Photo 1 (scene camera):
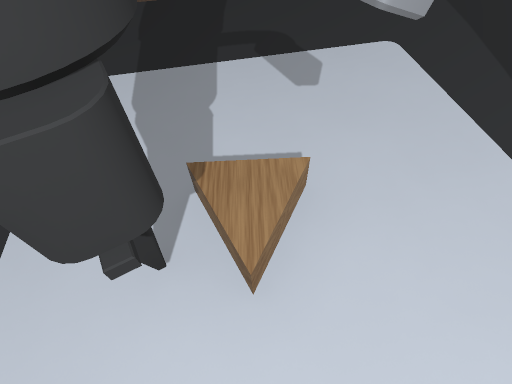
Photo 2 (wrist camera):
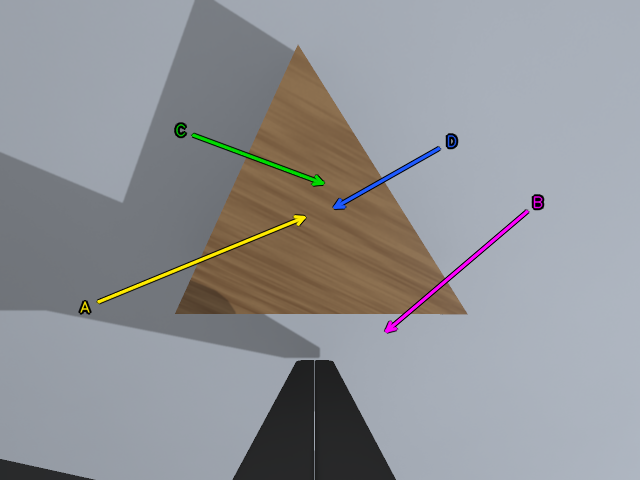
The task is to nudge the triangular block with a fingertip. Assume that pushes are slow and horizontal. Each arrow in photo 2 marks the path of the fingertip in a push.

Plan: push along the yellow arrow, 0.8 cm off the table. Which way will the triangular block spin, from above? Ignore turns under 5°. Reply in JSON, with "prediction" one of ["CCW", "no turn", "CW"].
{"prediction": "CCW"}
